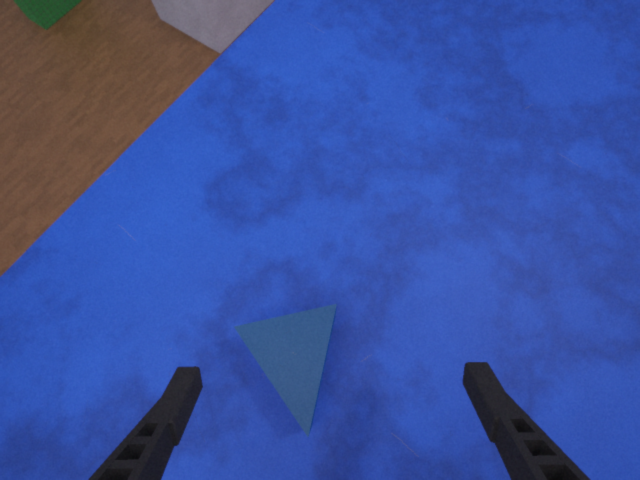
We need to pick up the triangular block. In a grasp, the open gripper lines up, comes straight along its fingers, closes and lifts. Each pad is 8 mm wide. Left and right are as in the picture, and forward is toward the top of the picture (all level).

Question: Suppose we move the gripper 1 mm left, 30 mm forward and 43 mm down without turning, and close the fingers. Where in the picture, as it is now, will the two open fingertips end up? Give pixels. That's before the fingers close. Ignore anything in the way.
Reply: (231, 317) and (427, 314)

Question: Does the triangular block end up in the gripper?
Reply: Yes

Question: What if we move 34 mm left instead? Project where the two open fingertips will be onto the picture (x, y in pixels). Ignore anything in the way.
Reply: (118, 376) and (376, 373)

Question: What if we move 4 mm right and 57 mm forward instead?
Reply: (224, 243) and (456, 237)
